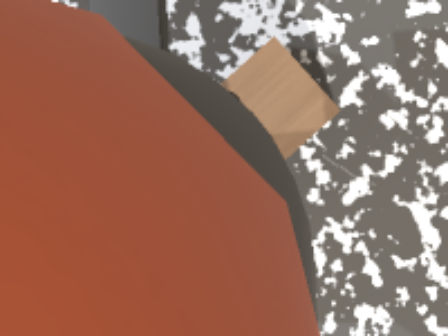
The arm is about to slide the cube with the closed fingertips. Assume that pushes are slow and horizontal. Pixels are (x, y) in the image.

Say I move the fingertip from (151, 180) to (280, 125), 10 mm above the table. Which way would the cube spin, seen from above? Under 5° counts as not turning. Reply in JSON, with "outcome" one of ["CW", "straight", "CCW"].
{"outcome": "CCW"}
